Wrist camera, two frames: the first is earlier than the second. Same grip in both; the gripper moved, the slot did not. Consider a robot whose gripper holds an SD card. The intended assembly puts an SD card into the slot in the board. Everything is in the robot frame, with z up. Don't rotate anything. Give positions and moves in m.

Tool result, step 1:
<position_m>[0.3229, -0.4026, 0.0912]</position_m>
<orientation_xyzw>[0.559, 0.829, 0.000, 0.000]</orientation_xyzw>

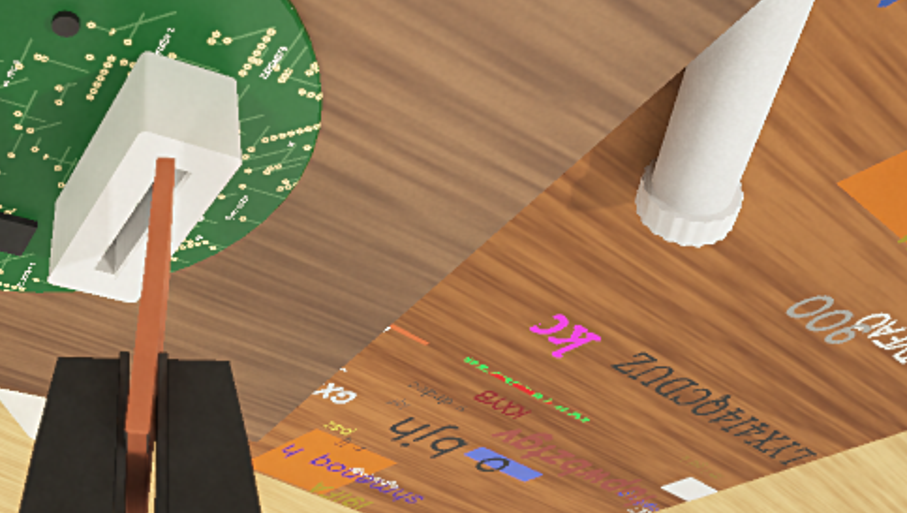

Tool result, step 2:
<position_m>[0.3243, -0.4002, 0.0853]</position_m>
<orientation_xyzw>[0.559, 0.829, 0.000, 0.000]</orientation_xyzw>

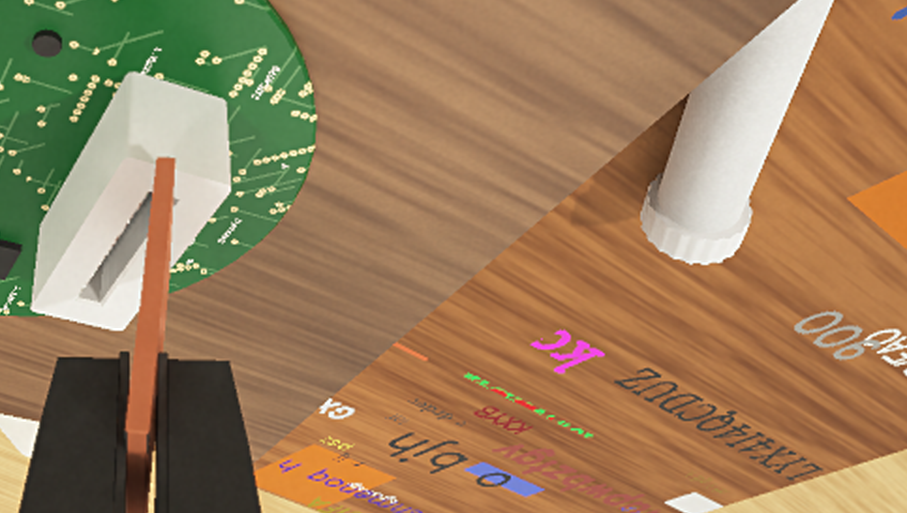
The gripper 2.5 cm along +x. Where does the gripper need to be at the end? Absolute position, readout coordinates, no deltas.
[0.3493, -0.4002, 0.0853]

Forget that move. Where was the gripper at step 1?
[0.3229, -0.4026, 0.0912]

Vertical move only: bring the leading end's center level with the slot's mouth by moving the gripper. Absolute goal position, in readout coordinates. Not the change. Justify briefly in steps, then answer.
Now at [0.3243, -0.4002, 0.0853]
Move by [0.0000, 0.0000, -0.0014]
x: 0.3243 + 0.0000 = 0.3243
y: -0.4002 + 0.0000 = -0.4002
z: 0.0853 - 0.0014 = 0.0839
Answer: [0.3243, -0.4002, 0.0839]
